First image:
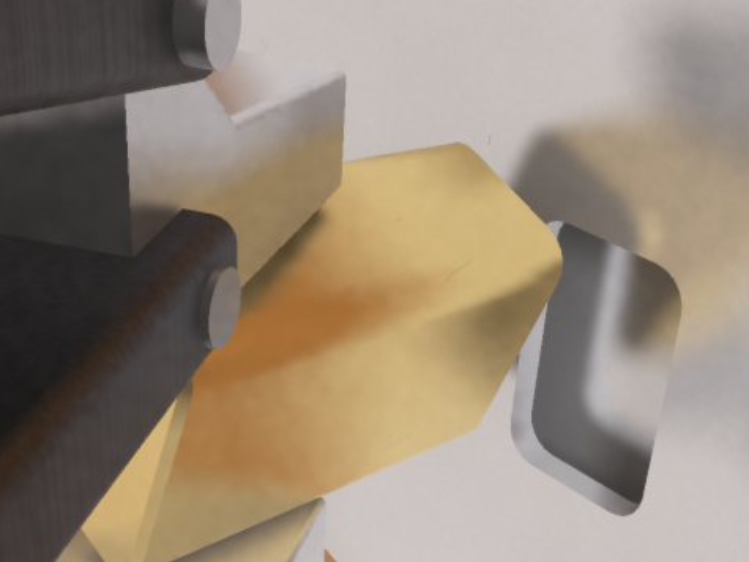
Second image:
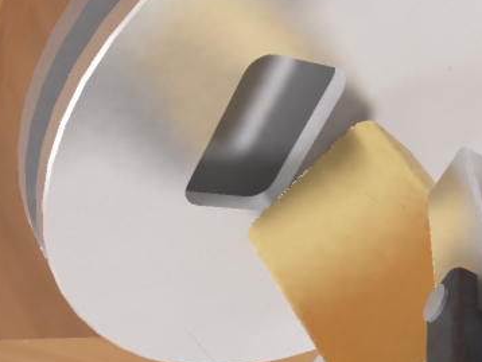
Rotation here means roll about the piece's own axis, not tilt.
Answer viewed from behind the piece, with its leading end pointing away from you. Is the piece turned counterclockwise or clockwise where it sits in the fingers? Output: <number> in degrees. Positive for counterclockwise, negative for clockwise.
-22

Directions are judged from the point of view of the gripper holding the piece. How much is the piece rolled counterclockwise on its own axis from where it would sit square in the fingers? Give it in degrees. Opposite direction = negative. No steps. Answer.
-22

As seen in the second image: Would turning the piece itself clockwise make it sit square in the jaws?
no

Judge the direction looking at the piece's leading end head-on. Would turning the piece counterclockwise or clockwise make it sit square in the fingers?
clockwise
